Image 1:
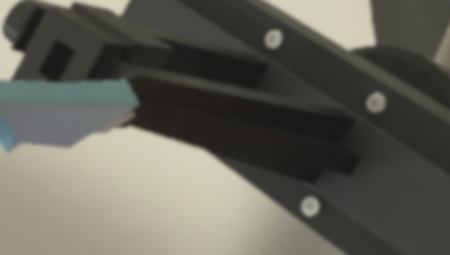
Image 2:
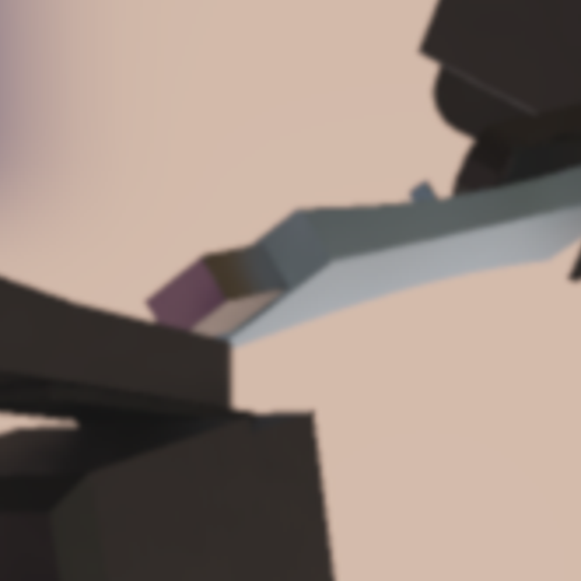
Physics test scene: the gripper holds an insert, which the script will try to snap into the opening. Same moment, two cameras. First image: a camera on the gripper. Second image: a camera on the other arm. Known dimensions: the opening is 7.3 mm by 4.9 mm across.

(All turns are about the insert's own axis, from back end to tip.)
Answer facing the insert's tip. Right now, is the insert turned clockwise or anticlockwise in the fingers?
Clockwise
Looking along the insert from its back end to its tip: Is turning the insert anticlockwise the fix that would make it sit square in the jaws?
No
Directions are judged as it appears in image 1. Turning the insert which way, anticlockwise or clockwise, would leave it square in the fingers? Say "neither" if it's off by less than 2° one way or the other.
Clockwise
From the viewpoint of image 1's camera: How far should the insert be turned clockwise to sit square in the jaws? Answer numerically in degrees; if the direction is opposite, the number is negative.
31
